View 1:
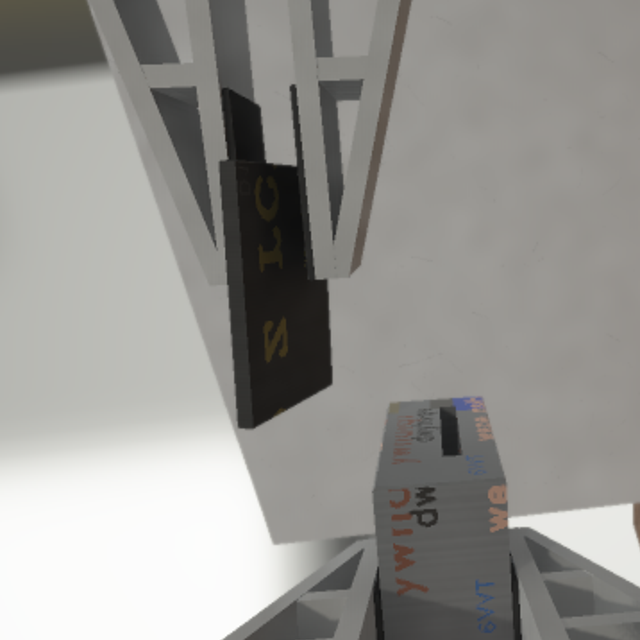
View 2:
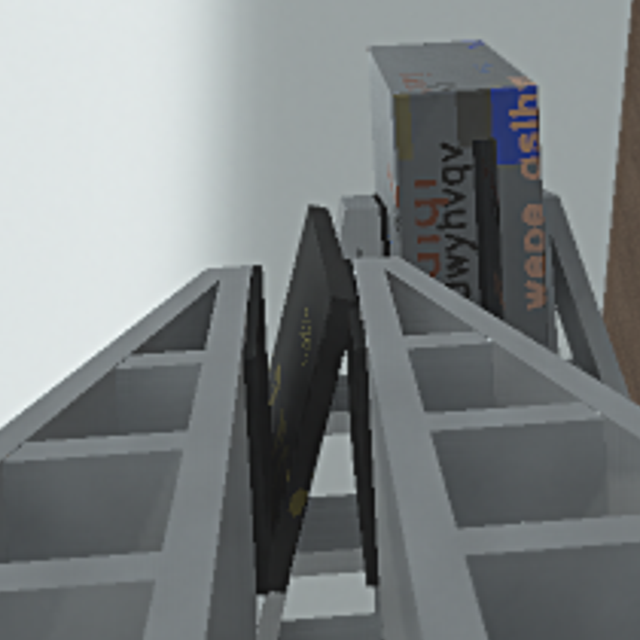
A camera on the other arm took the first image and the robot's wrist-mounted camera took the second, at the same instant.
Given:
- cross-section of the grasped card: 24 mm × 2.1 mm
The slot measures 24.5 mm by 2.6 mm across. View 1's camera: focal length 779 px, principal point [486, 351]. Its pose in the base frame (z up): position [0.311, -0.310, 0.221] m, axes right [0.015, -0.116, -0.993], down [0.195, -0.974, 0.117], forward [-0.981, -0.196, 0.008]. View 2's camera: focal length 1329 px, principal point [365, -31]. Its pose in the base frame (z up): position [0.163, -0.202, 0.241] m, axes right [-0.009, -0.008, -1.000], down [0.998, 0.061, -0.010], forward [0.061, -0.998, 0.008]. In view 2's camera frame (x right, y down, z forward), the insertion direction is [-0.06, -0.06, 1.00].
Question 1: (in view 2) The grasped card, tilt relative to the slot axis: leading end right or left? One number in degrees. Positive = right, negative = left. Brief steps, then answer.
Leading end at [291, 318]
30 mm back along its center line: [306, 436]
If it were straight, that would be at [291, 440]
The difference has a component of 15.8 px right
At about 12.55 px/mm, that's 15.8 / 12.55 = 1.3 mm
Its back end leans asin(1.3 / 30) = 2° that way, so its leading end points left
Final answer: -2
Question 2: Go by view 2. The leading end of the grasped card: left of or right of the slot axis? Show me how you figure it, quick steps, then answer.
Leading end at [291, 318], slot at [489, 251]
Gap along the axis ≈ 6.2 mm
Pushed straight in, it lands at [291, 300]
Its miss has a component of 204.2 px left
Scale that way ≈ 9.31 px/mm
Offset = 204.2 / 9.31 = 21.9 mm
Final answer: Left
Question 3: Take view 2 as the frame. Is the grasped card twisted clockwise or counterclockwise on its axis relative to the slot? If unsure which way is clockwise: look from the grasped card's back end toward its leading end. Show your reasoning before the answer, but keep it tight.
Across its leading end, its midline runs from [281, 316] to [301, 320]
Matched to the slot, that would run from [280, 319] to [301, 318]
So it's rolled about 17° clockwise
Final answer: Clockwise
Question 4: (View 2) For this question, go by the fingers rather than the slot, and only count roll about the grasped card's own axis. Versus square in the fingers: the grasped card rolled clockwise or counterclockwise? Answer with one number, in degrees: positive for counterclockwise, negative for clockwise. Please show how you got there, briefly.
Across its leading end, its midline runs from [281, 316] to [301, 320]
Square in the fingers, that would run from [280, 319] to [301, 318]
So it's rolled about 17° clockwise
Final answer: -17
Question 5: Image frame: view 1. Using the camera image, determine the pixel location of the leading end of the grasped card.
[290, 404]
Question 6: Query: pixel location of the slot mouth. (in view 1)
[449, 428]
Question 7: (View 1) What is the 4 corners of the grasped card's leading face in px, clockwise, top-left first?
[237, 429], [320, 384], [333, 385], [253, 429]
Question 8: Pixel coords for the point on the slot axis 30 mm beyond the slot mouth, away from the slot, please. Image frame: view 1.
[436, 219]
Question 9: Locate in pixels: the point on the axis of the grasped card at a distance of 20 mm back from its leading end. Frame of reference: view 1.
[281, 257]
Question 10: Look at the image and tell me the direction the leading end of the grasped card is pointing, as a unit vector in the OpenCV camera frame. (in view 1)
[0.01, 0.98, 0.19]
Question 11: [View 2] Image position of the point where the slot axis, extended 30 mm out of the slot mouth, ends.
[542, 347]
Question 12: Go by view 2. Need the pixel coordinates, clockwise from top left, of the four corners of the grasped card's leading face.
[308, 203], [328, 208], [273, 433], [253, 429]
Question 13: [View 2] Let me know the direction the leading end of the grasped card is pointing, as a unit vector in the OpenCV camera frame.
[-0.10, -0.05, 0.99]
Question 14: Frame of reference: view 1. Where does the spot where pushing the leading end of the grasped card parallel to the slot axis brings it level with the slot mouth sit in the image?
[294, 447]
